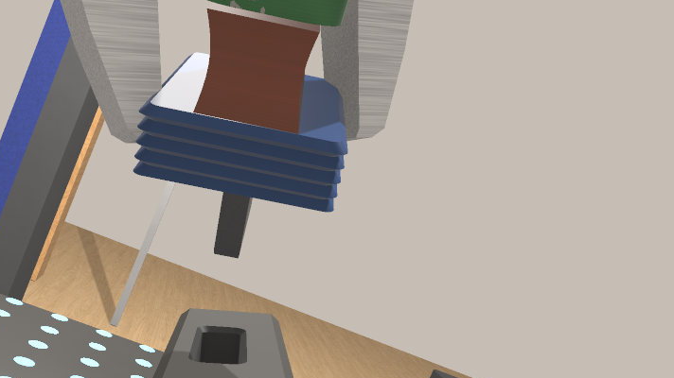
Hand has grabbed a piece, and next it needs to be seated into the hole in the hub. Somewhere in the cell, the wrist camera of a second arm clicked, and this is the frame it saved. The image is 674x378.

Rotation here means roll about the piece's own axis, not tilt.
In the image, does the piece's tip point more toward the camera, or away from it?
away
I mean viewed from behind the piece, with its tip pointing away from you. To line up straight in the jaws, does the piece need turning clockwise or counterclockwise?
counterclockwise
